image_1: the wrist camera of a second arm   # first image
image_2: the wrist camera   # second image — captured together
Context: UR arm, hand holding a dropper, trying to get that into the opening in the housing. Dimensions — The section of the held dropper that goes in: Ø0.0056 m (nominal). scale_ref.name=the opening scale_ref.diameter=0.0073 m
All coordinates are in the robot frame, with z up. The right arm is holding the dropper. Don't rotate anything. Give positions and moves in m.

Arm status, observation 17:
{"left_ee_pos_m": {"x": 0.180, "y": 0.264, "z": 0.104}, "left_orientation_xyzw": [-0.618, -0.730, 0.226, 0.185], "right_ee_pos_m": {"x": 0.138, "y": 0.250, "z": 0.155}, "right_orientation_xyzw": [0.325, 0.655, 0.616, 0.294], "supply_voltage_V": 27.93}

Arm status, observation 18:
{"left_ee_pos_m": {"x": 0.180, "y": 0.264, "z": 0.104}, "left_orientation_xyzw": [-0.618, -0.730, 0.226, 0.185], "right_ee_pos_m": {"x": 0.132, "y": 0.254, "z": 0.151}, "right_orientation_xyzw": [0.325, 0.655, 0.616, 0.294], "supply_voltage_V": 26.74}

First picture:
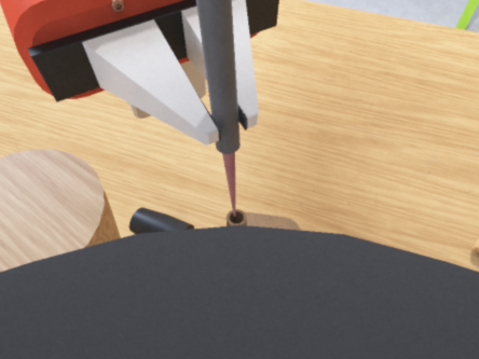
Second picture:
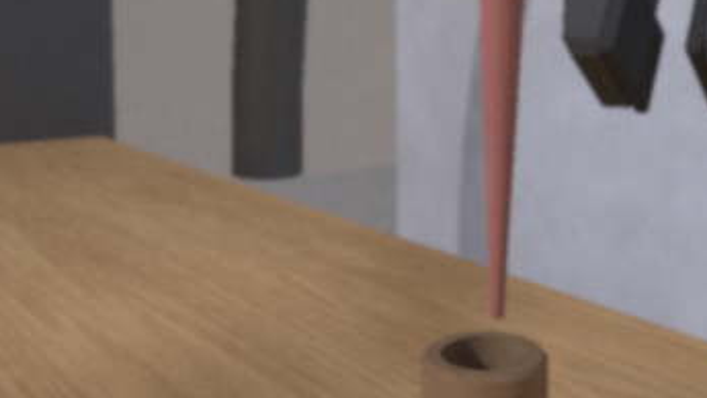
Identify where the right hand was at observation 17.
{"x": 0.138, "y": 0.250, "z": 0.155}

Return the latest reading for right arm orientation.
[0.325, 0.655, 0.616, 0.294]

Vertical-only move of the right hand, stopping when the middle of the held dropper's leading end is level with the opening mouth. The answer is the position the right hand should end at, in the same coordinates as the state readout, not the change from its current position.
{"x": 0.132, "y": 0.254, "z": 0.148}
